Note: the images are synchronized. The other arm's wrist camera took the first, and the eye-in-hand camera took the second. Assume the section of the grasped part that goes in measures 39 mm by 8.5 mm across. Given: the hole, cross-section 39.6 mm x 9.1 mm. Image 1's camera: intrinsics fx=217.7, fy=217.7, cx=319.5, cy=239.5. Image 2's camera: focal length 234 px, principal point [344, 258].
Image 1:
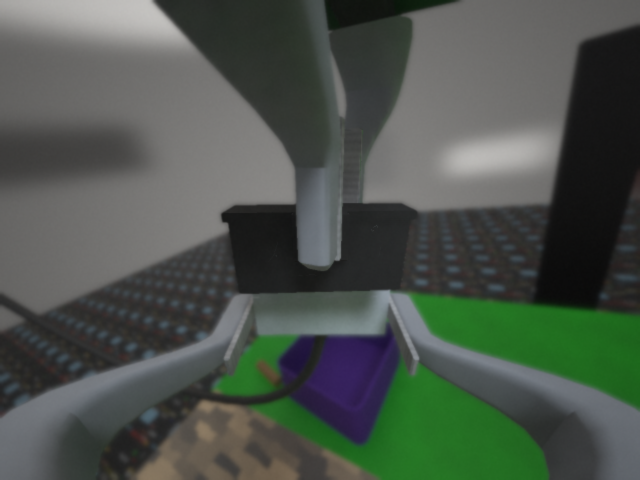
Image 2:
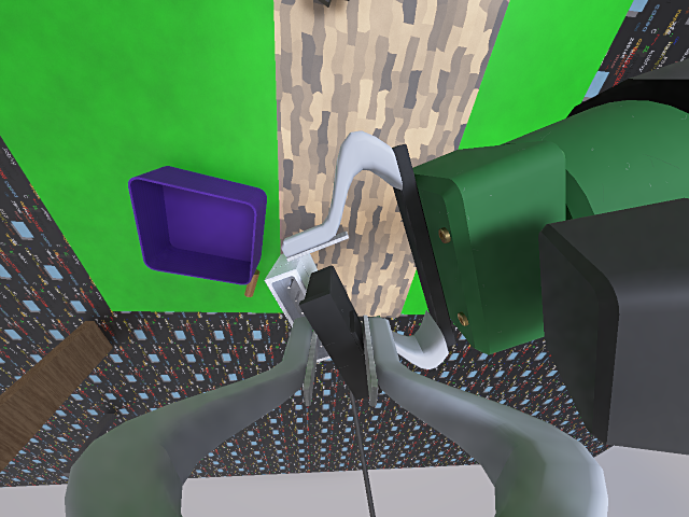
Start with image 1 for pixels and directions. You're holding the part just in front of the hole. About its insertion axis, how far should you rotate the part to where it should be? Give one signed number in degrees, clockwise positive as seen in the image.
+2°
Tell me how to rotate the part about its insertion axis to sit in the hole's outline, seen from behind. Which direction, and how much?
Clockwise, 2 degrees
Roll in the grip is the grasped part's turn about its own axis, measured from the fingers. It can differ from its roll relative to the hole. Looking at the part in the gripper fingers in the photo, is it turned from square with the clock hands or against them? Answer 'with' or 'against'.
against
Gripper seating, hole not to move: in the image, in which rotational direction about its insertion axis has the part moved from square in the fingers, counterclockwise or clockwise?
Counterclockwise
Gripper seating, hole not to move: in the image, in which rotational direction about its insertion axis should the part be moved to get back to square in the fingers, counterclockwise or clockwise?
Clockwise
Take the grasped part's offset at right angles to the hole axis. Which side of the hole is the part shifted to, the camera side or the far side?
The camera side, 16 mm.
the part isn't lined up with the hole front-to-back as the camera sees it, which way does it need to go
back, away from the camera
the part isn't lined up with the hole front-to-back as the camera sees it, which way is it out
forward, toward the camera
